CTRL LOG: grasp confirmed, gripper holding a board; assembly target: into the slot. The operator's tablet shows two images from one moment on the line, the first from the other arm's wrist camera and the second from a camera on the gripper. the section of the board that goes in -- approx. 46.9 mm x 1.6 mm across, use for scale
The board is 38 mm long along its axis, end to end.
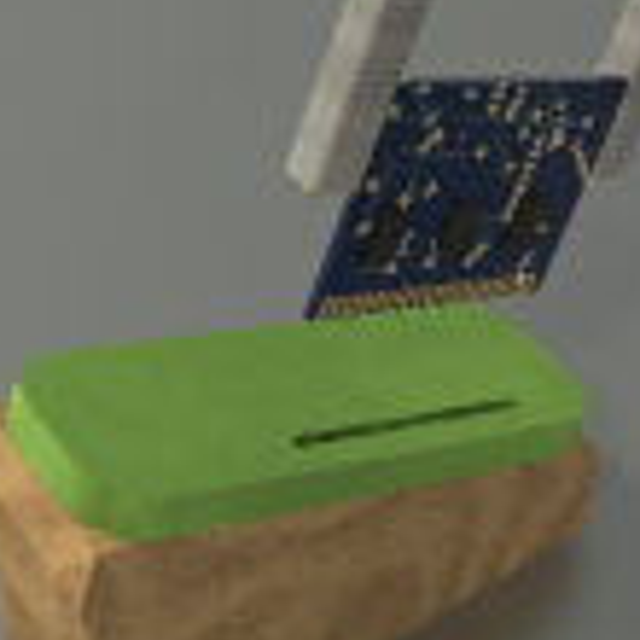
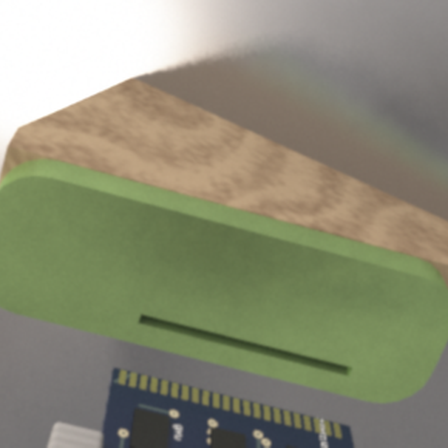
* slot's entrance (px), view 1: (412, 421)
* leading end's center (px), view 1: (426, 304)
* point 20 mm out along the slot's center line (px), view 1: (458, 314)
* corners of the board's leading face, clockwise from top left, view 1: (304, 316), (529, 287), (535, 293), (310, 322)
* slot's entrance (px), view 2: (246, 345)
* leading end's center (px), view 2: (232, 399)
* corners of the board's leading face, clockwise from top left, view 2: (115, 366), (347, 424), (344, 430), (113, 373)
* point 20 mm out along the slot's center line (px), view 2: (250, 414)
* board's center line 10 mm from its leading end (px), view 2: (233, 440)
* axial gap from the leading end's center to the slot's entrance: 20.4 mm
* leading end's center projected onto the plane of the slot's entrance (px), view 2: (229, 330)
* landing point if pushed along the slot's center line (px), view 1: (379, 414)
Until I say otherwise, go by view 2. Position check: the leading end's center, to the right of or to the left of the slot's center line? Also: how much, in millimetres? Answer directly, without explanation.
3.4 mm left
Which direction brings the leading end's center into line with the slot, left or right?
right
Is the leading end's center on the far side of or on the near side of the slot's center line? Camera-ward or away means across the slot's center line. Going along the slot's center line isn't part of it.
near side
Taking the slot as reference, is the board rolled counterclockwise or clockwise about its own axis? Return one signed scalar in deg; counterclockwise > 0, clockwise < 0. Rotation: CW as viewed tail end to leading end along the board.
0
